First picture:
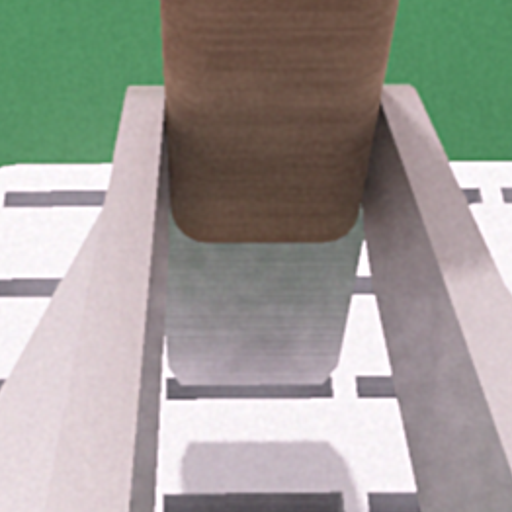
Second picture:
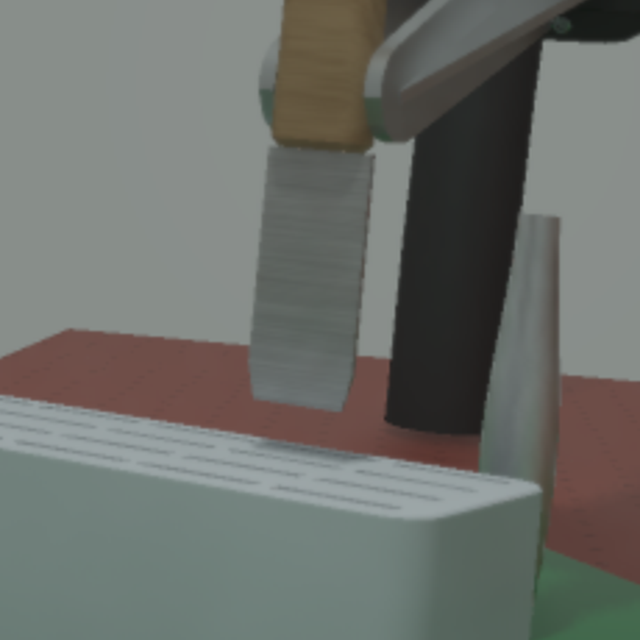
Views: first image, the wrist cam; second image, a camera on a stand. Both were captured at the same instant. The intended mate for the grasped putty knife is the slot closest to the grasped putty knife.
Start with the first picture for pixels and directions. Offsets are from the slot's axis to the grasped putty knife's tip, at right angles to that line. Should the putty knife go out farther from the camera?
Yes
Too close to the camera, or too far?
Too close.
